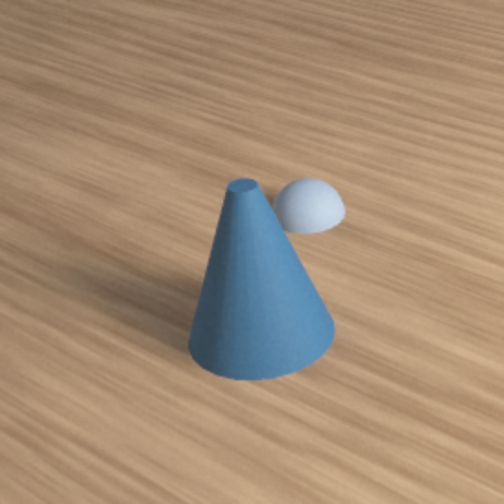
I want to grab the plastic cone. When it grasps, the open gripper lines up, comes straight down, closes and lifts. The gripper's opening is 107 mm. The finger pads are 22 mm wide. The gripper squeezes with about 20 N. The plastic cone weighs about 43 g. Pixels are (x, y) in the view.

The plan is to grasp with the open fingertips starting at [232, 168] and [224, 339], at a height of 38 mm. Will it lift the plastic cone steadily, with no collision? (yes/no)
yes
